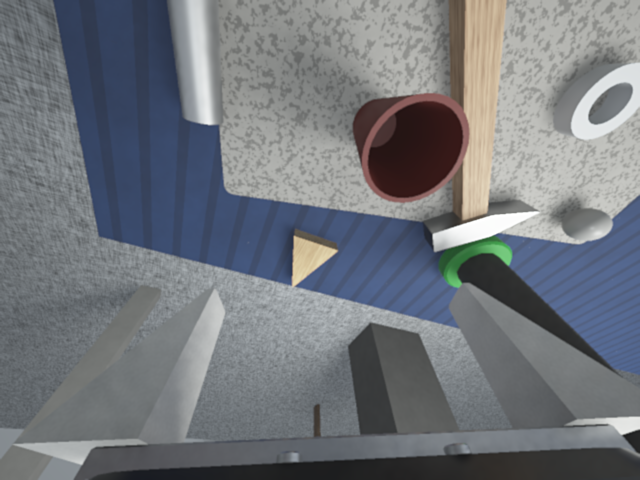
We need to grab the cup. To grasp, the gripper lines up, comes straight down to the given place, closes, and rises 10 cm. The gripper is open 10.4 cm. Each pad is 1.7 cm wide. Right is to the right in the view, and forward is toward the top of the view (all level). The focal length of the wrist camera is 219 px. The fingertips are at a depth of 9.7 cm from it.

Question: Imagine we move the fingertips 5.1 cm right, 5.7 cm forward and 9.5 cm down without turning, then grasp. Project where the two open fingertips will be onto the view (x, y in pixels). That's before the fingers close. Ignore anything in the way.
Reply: (327, 117) and (487, 118)

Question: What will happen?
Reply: It's held firmly, and lifts cleanly.
